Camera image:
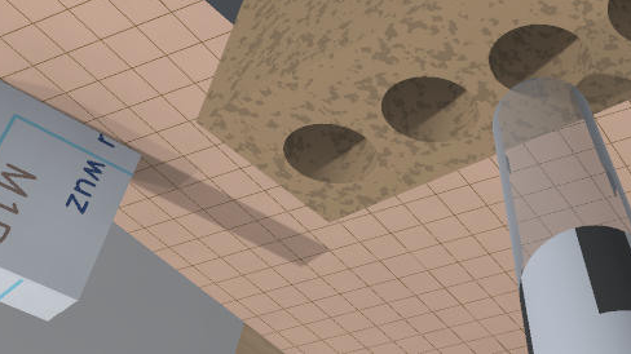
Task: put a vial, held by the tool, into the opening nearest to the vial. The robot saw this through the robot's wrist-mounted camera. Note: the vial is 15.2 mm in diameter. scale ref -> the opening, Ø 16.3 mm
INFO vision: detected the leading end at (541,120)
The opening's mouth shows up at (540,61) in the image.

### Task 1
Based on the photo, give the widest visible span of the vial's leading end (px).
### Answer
89 px
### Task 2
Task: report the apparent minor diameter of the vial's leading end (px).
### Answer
80 px
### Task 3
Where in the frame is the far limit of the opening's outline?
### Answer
(539,96)
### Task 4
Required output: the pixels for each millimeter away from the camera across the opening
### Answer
4.5
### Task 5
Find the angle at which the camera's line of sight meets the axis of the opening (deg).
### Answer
45 degrees
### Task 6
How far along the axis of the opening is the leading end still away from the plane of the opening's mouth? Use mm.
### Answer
9.4 mm
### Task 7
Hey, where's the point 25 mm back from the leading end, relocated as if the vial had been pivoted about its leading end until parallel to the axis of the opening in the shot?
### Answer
(537,261)
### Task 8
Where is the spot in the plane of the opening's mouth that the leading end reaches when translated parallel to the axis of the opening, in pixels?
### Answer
(543,76)
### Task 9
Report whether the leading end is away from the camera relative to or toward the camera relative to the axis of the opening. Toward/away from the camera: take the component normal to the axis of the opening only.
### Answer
away
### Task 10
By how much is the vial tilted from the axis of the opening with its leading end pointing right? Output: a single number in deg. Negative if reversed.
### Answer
-7
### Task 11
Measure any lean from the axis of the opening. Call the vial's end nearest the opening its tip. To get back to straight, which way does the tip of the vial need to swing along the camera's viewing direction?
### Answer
Toward the camera
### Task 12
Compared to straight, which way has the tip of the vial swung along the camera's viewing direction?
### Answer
Away from the camera
